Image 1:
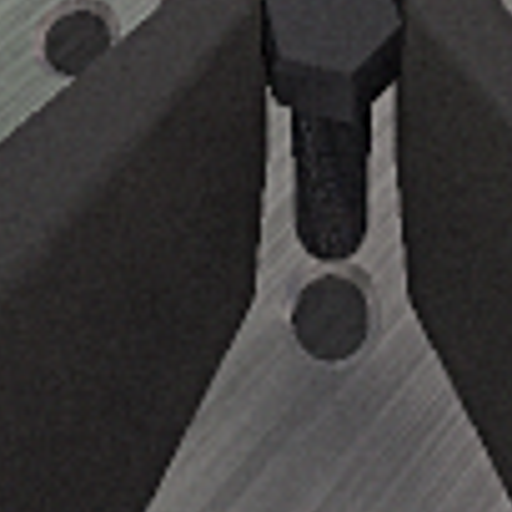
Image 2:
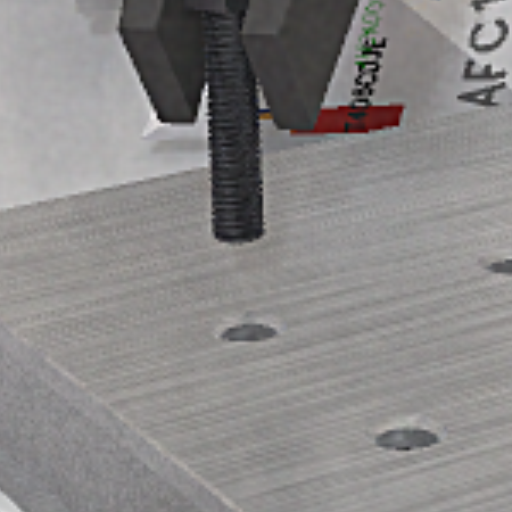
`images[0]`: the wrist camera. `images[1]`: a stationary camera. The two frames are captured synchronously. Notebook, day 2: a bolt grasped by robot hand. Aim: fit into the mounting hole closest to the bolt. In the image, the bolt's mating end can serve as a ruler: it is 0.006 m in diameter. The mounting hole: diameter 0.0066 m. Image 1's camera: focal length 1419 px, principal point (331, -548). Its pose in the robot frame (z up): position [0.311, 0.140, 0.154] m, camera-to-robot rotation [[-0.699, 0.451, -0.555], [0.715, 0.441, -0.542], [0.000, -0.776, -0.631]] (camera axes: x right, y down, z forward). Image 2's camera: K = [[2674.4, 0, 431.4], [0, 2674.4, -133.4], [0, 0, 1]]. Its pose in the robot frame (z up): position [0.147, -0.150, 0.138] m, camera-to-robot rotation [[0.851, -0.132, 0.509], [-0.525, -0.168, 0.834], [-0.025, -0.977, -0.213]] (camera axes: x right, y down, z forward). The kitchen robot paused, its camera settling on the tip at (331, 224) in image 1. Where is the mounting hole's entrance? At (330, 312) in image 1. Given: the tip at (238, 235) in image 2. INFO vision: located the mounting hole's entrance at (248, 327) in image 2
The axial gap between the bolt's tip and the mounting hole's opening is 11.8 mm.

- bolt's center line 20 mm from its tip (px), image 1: (331, 100)
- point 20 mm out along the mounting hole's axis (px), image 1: (330, 206)
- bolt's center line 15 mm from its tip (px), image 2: (233, 107)
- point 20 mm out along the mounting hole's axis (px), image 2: (241, 159)
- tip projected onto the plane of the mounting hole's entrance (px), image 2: (242, 334)
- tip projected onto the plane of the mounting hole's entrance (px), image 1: (331, 285)
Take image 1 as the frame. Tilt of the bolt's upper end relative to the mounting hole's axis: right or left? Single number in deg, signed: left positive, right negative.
0
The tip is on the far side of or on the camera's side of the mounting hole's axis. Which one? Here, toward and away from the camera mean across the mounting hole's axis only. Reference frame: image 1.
far side
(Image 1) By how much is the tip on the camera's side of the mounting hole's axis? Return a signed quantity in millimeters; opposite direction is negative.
-2.1
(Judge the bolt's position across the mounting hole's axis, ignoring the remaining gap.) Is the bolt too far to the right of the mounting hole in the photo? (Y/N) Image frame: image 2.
N
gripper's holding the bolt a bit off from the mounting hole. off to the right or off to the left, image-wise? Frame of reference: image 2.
to the left
